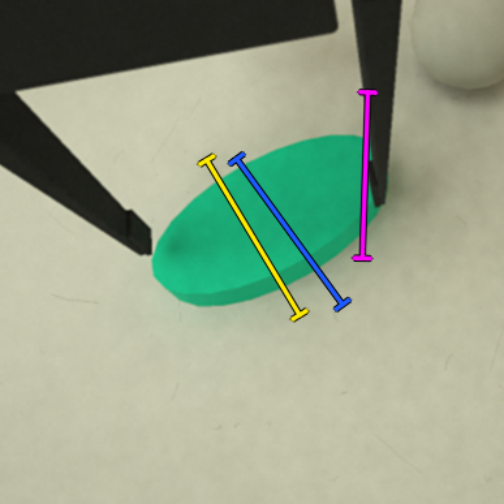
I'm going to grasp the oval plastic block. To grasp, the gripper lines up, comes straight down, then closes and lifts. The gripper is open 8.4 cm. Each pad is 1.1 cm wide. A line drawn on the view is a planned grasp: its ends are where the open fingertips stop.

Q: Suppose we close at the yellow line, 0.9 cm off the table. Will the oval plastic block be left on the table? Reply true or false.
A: false
